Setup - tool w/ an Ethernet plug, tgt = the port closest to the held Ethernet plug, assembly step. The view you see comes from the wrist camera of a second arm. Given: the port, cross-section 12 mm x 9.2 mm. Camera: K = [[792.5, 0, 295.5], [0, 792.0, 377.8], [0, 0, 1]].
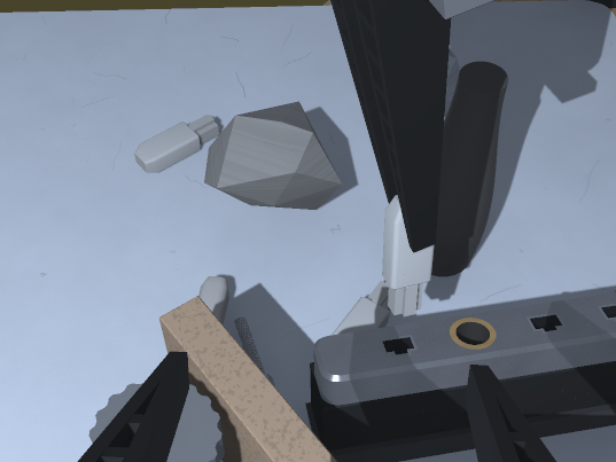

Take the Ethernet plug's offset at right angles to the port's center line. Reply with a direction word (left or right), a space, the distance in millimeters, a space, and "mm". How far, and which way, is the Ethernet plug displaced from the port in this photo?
right 1 mm
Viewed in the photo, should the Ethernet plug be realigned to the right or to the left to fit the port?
Left
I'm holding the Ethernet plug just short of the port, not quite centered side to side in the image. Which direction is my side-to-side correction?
Leftward.
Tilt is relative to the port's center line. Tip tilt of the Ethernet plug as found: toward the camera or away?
As found, the tip is tilted 2.1° toward the camera.
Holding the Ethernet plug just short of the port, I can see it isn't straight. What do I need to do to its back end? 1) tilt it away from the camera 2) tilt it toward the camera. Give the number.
2
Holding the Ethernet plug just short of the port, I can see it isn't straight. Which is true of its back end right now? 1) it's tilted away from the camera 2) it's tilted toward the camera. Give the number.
1
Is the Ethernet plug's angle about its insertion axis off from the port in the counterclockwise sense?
Yes.
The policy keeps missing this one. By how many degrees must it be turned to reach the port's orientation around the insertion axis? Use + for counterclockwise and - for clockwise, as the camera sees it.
-7.2°
